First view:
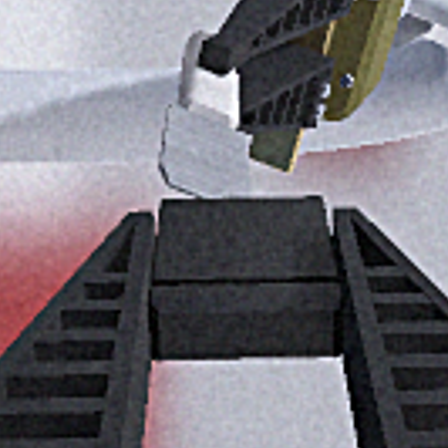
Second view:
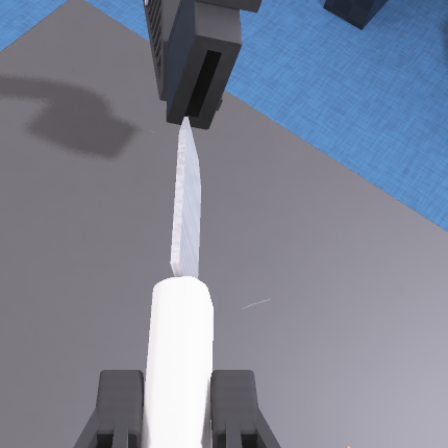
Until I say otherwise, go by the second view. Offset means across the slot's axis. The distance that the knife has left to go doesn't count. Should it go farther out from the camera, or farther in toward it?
Farther in toward the camera, 7 mm.

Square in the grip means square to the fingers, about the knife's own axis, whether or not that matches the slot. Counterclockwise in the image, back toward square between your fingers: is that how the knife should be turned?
No

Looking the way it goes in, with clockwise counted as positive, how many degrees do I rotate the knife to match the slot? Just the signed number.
+25.1

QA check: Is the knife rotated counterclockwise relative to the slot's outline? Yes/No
Yes

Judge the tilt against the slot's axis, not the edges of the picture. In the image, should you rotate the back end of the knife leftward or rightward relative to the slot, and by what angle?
Rightward, 2.7°

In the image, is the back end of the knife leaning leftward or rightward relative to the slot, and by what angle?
Leftward, 2.7°

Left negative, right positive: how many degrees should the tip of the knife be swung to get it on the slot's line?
-2.7°

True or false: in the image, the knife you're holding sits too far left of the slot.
True

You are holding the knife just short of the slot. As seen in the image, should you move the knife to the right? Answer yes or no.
Yes

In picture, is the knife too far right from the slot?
No
